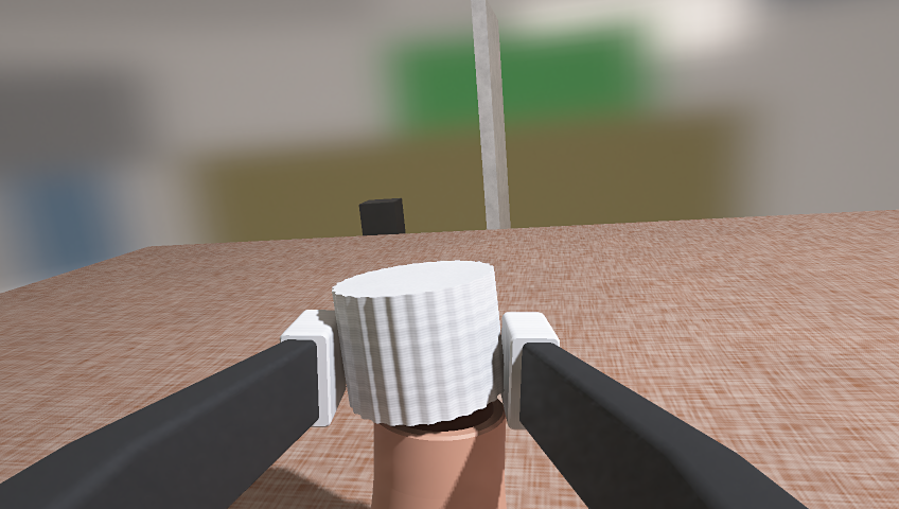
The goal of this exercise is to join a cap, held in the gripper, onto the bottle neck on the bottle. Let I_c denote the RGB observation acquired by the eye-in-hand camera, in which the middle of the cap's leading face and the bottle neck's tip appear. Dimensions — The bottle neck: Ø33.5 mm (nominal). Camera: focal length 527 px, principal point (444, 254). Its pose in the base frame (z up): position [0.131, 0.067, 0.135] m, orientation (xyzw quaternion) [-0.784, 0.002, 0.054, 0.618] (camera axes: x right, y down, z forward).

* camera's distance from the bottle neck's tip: 13.9 cm
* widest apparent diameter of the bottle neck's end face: 127 px
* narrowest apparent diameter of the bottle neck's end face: 54 px
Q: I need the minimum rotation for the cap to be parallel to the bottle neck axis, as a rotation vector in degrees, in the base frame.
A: [-1, 7, -1]
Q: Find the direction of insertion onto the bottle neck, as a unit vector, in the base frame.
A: [-0.09, -0.10, -0.99]
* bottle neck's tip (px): (439, 406)
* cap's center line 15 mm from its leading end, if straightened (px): (428, 331)
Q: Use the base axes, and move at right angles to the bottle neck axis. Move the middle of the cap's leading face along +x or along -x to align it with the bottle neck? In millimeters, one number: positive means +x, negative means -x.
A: 3
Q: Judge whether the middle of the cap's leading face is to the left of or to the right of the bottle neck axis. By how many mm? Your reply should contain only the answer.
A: 3 mm left
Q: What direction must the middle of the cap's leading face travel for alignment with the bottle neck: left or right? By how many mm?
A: 3 mm right
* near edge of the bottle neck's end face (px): (440, 436)
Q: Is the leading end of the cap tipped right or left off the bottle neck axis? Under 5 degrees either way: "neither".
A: right
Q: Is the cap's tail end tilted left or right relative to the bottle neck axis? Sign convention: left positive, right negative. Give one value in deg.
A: 8
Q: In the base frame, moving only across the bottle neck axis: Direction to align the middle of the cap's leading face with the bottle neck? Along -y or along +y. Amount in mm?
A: 2 mm -y
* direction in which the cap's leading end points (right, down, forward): [0.12, 0.98, 0.15]
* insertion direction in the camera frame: [-0.01, 0.99, 0.14]
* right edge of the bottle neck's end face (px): (502, 406)
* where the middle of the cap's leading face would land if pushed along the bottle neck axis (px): (428, 402)
